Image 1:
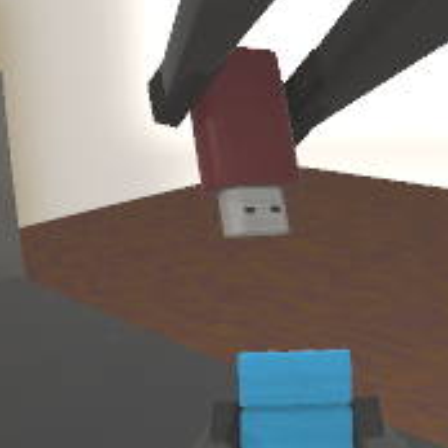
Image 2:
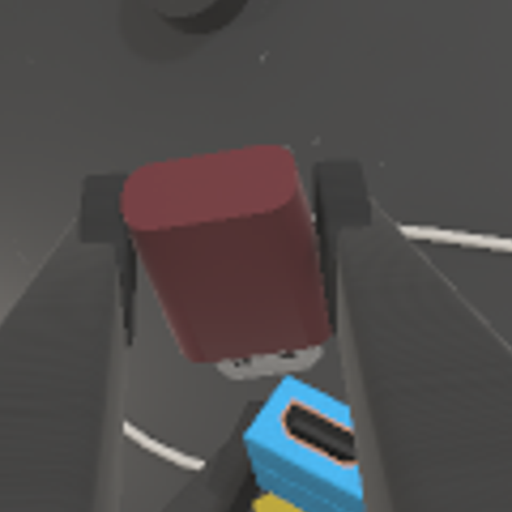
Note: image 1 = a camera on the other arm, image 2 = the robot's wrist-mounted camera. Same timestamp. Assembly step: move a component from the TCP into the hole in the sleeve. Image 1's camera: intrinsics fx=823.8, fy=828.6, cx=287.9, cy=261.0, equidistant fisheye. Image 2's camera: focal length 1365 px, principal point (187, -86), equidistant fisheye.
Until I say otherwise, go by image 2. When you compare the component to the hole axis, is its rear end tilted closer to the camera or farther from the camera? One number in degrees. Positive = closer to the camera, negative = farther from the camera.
-7

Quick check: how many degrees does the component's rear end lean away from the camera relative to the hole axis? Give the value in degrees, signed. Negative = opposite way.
7

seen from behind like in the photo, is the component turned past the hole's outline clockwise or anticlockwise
anticlockwise

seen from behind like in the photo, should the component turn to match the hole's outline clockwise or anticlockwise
clockwise

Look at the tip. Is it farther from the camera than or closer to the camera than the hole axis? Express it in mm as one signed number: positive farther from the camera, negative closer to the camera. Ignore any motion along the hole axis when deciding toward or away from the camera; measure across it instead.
2.7

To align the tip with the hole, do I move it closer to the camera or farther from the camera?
closer

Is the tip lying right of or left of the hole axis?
left

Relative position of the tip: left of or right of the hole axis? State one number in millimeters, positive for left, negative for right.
5.6

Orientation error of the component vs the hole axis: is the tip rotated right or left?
right

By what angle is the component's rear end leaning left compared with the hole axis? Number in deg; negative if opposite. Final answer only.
4
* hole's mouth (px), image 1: (294, 351)
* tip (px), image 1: (260, 233)
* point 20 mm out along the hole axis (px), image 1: (290, 250)
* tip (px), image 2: (270, 361)
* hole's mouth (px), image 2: (325, 436)
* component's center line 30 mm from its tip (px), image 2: (223, 228)
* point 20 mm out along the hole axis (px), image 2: (316, 381)
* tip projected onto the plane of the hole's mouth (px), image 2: (285, 427)
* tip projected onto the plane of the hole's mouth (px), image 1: (263, 352)

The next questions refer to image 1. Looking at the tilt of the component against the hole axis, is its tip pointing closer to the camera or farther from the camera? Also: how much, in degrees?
closer, 3 degrees

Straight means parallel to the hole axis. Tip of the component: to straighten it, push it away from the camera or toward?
Away
